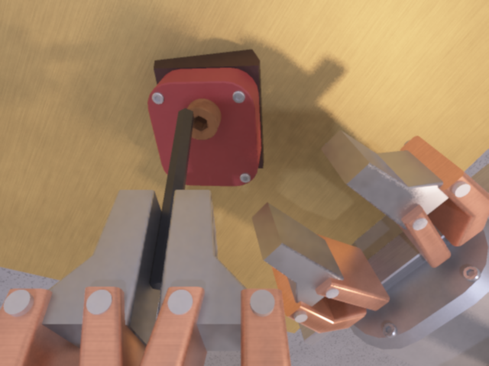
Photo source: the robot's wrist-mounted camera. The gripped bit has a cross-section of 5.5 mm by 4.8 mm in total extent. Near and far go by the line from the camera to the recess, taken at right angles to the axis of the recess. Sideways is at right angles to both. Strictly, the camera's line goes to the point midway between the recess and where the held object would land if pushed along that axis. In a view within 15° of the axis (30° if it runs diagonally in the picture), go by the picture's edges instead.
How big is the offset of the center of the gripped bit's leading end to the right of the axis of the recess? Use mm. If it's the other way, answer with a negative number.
-5.5

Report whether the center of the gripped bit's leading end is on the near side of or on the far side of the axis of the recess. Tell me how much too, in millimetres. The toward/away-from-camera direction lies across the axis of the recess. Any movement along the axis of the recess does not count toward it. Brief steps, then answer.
Tip at (186, 113), recess at (199, 124)
Gap along the axis ≈ 6.8 mm
Pushed straight in, it lands at (191, 105)
Its miss has a component of 12.9 px to the near side
Scale that way ≈ 2.49 px/mm
Offset = 12.9 / 2.49 = 5.2 mm
So: near side, 5.2 mm

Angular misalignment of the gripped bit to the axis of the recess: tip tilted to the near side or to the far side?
near side

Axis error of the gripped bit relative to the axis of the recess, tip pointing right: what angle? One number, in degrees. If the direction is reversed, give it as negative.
-14

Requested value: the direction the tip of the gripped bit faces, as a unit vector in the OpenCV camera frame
[0.00, -0.79, 0.61]

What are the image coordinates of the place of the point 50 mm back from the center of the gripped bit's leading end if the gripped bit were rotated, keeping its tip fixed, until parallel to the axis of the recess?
(127, 213)

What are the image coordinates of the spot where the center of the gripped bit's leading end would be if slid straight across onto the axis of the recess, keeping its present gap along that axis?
(195, 133)
